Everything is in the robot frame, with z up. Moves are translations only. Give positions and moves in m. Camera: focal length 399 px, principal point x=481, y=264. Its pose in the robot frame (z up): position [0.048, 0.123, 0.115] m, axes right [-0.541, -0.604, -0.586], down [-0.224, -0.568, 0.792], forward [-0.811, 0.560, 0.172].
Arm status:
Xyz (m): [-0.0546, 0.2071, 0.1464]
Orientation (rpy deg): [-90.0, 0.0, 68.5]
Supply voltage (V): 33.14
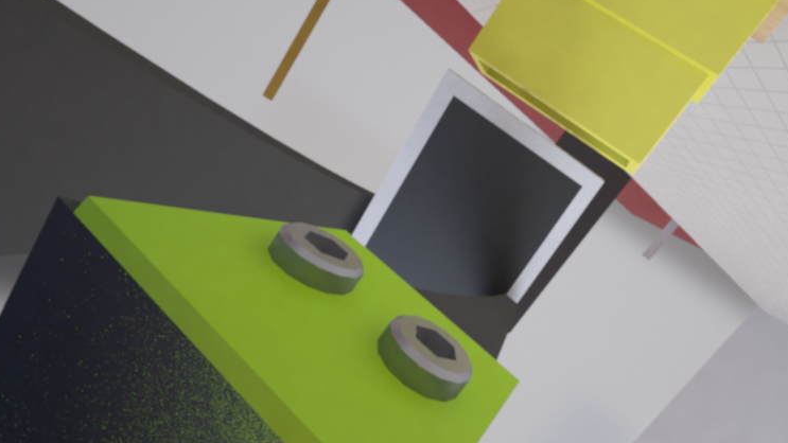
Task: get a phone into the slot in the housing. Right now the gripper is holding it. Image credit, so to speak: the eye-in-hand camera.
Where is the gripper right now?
[-0.0546, 0.2071, 0.1464]

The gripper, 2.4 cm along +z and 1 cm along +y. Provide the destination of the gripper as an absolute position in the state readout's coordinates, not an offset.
[-0.0546, 0.2171, 0.1704]
